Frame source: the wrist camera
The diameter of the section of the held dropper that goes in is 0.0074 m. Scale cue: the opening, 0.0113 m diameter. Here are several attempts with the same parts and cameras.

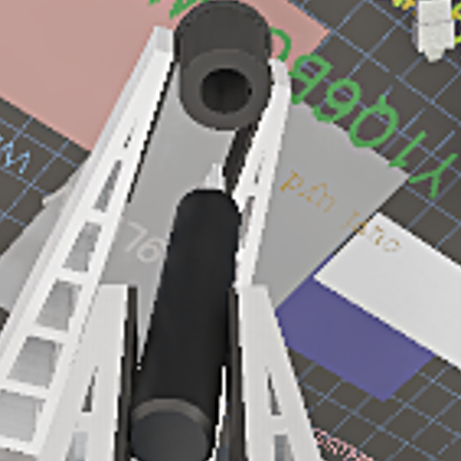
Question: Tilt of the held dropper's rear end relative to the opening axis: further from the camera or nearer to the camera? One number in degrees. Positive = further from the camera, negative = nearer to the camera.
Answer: -7
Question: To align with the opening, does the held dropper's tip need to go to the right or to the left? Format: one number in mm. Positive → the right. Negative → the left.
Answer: 2.3
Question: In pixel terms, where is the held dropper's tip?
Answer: (217, 166)
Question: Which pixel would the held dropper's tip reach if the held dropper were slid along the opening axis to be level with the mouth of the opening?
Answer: (215, 97)

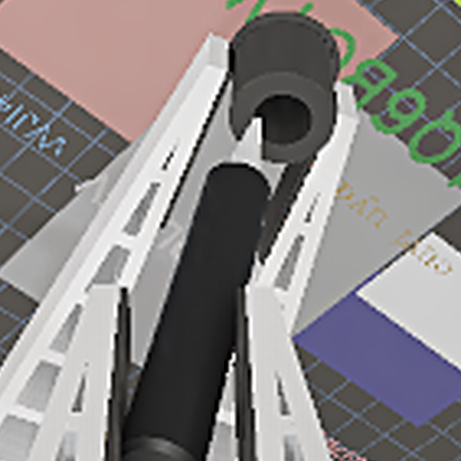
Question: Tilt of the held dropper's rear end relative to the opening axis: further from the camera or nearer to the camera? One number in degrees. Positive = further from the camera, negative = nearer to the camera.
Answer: 3
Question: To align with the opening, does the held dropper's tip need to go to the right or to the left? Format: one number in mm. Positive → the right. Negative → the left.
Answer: 4.7
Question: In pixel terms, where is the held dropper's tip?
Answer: (257, 120)
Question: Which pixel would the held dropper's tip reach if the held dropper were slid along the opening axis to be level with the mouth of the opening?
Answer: (257, 119)

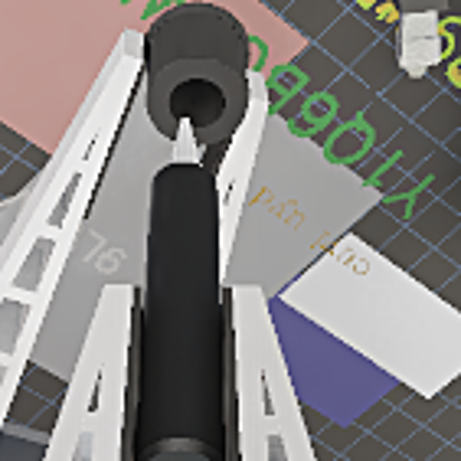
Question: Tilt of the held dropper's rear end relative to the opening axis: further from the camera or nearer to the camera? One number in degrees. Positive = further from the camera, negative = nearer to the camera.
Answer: 4
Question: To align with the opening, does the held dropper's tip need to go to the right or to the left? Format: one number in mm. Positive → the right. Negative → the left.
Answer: 2.3
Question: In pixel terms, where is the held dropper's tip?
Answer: (185, 121)
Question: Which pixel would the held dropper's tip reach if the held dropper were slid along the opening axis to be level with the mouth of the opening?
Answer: (185, 99)

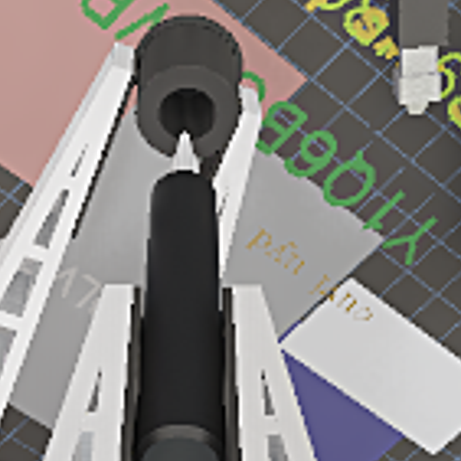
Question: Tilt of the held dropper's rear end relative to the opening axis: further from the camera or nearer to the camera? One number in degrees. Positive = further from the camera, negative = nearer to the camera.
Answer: 4
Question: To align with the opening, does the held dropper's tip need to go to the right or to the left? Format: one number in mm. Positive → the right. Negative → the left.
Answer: 0.4
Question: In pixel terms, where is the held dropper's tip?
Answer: (184, 136)
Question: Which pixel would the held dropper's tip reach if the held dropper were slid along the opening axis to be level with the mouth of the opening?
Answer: (185, 131)
